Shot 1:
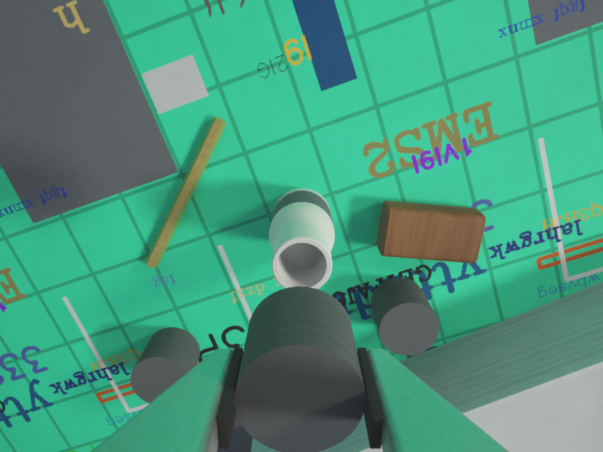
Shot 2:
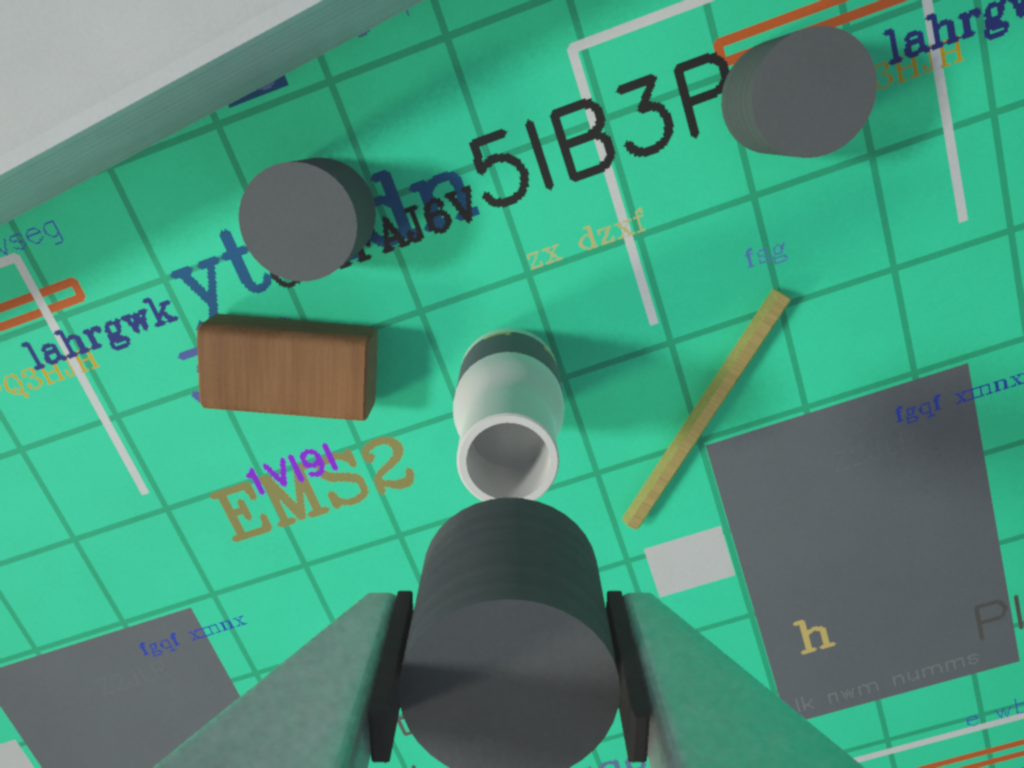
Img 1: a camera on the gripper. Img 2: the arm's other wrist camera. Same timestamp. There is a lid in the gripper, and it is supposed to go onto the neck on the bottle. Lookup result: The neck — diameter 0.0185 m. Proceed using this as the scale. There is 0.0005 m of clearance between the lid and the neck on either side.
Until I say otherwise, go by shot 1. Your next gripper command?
It's lined up and straight, so push it straight on.
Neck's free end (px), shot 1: (301, 266)
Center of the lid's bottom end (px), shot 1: (300, 332)
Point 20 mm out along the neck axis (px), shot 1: (301, 296)
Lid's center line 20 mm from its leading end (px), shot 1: (300, 390)
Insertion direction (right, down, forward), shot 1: [0.00, -0.31, 0.95]
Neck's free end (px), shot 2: (508, 462)
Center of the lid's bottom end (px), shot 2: (510, 575)
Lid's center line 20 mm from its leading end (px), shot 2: (509, 674)
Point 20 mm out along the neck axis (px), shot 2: (507, 514)
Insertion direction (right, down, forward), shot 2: [0.00, -0.31, 0.95]
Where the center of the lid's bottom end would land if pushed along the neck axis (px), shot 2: (510, 460)
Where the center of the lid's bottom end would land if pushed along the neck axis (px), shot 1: (300, 266)
